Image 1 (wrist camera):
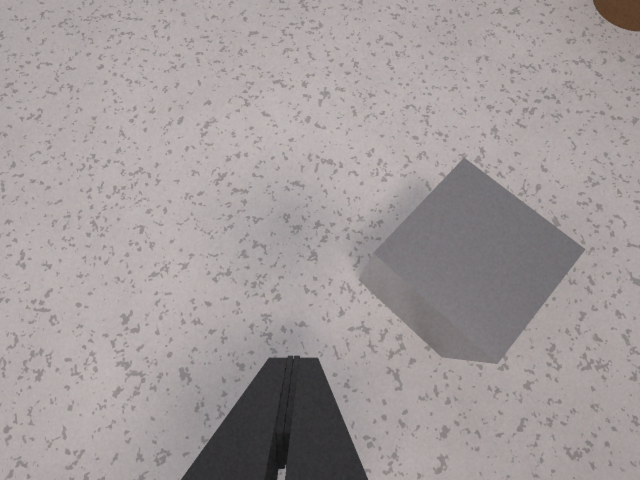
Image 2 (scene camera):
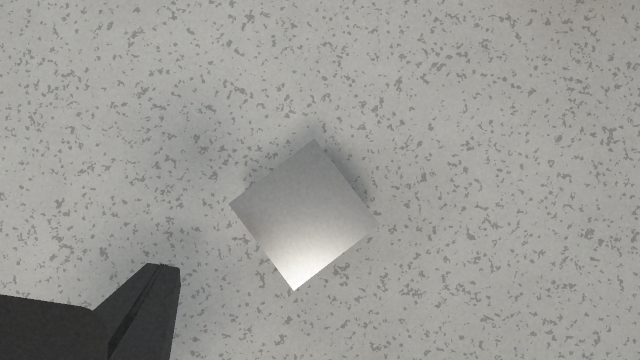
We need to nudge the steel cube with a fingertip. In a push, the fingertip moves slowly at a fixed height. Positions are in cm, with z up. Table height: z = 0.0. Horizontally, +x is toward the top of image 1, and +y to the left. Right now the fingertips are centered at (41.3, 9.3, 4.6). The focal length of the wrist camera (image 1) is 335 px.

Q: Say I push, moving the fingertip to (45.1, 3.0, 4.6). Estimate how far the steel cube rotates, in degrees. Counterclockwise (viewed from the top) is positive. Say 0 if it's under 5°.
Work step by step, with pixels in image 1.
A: The push goes from (294, 370) to (461, 263).
In image 1, it goes mostly right.
The center of mass is at (451, 267). Projected to the push's height, it's at (469, 256).
The push's line passes through the center of mass.
Pushing right, through the center of mass, slides it with almost no turn.
Answer: 0
